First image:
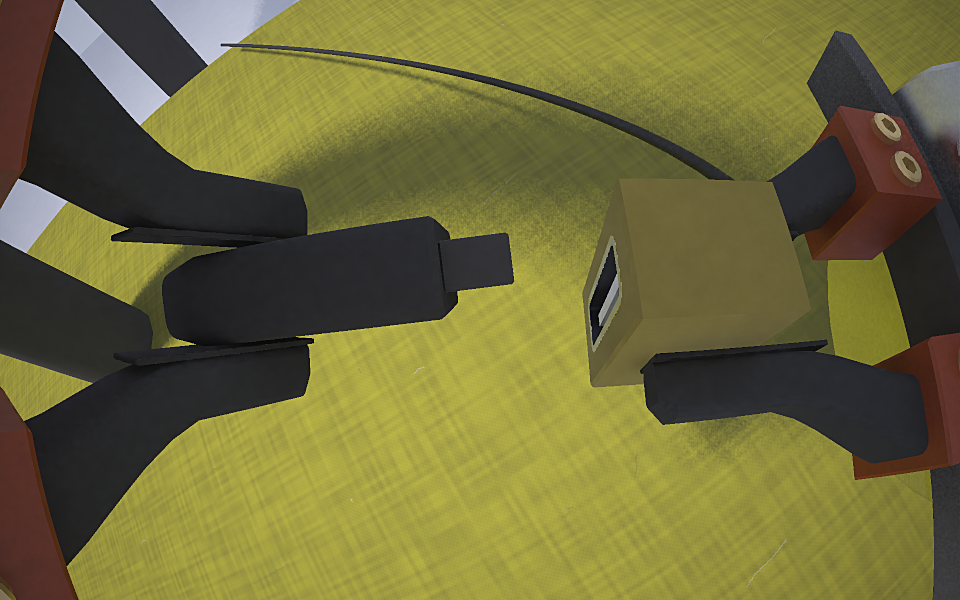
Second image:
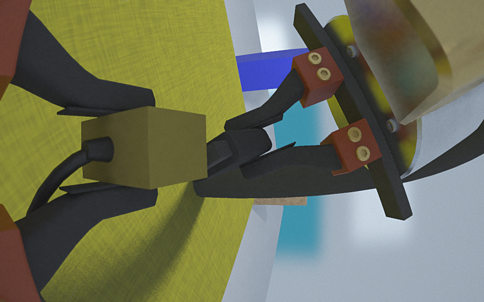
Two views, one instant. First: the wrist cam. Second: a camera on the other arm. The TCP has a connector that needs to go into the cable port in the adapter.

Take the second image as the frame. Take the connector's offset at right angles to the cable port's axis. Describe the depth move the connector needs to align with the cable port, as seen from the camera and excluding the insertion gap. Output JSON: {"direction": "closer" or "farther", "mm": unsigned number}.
{"direction": "farther", "mm": 2}
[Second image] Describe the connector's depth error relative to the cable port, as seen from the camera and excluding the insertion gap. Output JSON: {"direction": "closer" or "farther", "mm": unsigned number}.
{"direction": "closer", "mm": 2}
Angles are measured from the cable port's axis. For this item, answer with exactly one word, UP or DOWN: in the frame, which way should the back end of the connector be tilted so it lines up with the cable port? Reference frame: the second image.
DOWN
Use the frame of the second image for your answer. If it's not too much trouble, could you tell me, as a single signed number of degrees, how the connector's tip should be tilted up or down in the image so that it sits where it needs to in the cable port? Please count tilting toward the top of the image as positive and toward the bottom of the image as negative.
+5°
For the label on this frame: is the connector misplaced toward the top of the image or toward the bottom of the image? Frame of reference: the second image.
Bottom
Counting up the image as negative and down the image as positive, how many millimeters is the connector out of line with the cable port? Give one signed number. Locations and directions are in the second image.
+5 mm
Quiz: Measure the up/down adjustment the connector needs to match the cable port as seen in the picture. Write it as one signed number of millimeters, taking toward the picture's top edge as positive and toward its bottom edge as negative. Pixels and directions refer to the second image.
+5 mm
